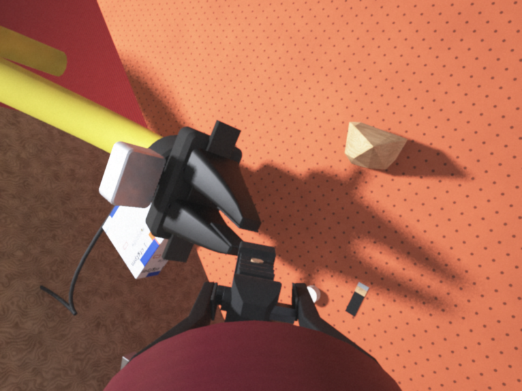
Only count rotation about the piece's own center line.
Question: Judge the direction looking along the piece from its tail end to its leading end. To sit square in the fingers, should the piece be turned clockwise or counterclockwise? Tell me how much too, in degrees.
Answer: Counterclockwise, 10.9 degrees
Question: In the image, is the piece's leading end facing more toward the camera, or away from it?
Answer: Away
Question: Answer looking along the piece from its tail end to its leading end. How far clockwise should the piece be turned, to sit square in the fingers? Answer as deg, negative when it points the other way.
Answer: -10.9
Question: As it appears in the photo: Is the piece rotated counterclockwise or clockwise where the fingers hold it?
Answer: Clockwise
